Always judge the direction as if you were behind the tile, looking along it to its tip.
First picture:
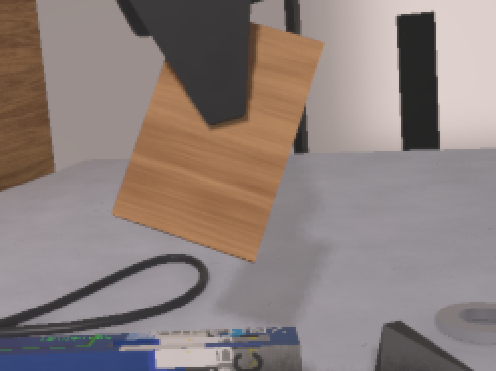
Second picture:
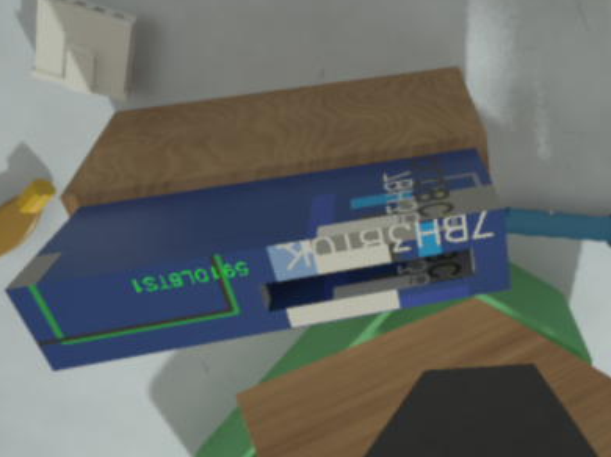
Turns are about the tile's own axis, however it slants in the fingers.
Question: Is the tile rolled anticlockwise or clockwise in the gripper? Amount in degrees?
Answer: Clockwise, 4.8°
